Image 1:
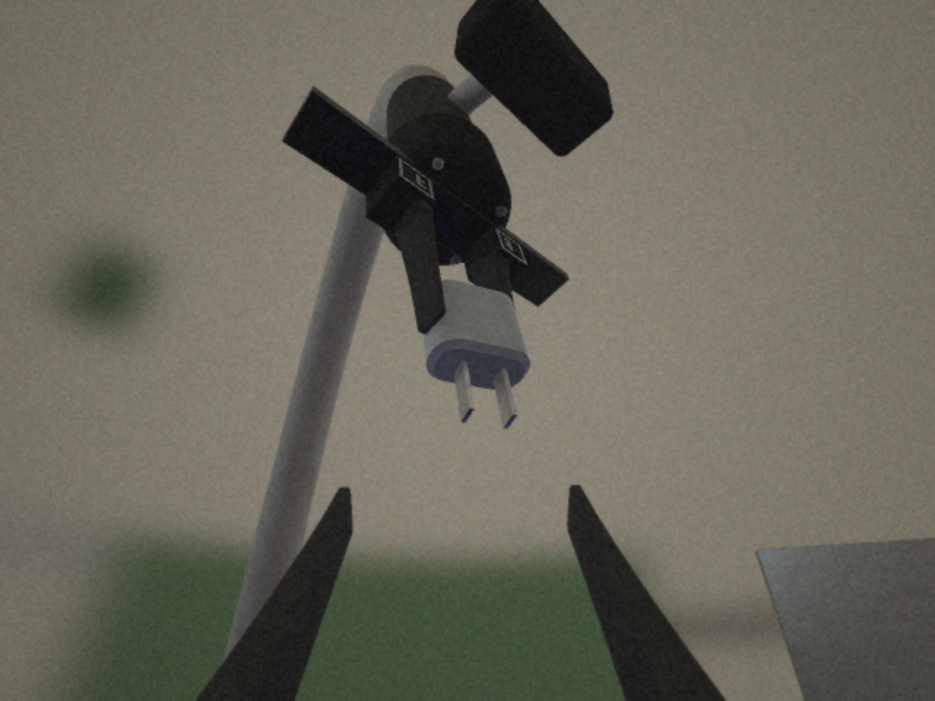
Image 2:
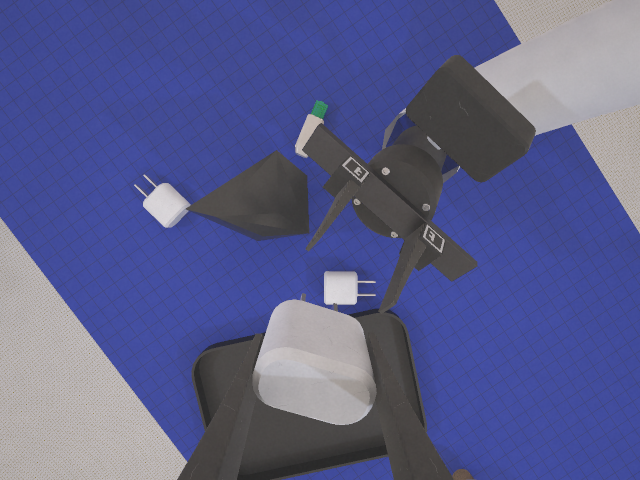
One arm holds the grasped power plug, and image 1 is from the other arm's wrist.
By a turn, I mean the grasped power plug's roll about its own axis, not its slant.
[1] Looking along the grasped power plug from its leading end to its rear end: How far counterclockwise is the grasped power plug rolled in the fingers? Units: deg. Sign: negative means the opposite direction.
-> 19

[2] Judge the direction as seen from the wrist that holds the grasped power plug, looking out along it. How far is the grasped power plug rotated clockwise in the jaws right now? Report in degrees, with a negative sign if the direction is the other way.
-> 19

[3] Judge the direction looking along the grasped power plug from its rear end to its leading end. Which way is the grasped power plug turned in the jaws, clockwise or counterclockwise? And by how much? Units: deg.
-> Clockwise, 19 degrees
